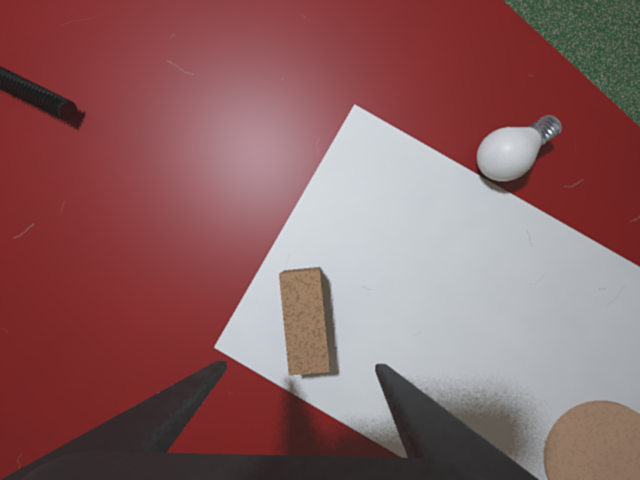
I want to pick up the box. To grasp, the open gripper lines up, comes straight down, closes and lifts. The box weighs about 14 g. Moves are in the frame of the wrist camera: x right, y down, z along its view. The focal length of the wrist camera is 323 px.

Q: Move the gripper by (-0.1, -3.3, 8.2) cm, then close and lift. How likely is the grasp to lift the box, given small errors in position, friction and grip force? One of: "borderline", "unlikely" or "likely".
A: likely

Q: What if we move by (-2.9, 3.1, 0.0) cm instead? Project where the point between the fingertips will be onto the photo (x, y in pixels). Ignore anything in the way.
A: (240, 432)

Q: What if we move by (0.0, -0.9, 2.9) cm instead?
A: (303, 330)

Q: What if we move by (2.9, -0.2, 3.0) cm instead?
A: (355, 342)

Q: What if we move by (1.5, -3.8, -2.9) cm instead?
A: (335, 297)
